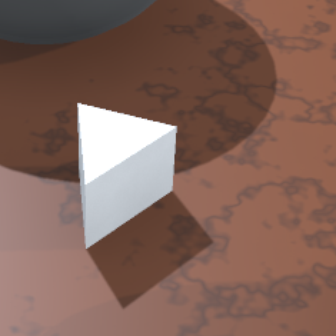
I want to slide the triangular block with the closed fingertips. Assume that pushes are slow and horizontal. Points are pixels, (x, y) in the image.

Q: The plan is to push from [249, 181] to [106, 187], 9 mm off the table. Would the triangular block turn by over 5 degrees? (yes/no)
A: yes
